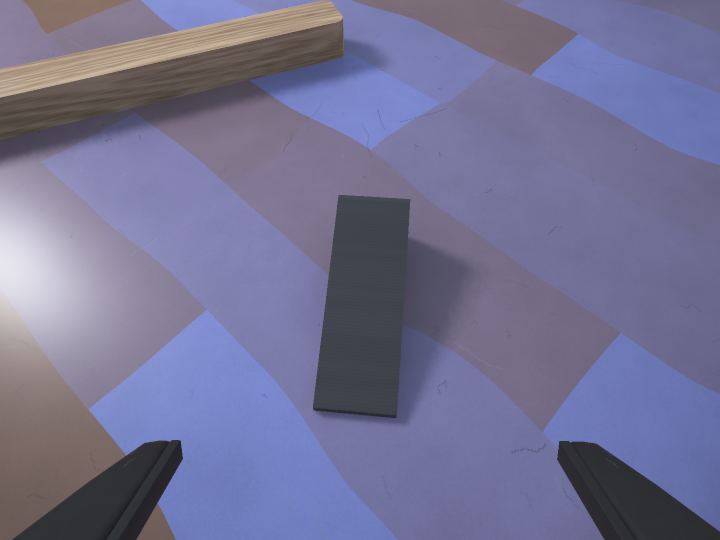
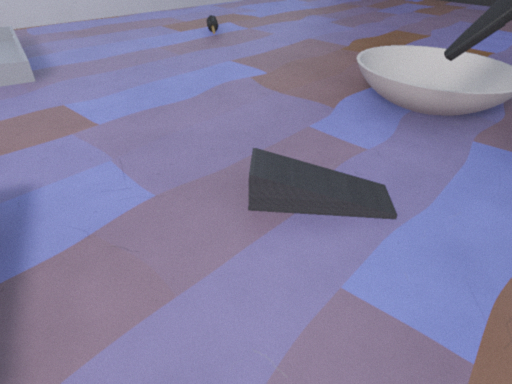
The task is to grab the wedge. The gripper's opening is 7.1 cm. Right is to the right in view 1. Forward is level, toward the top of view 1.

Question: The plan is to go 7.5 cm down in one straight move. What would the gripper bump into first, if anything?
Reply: The table
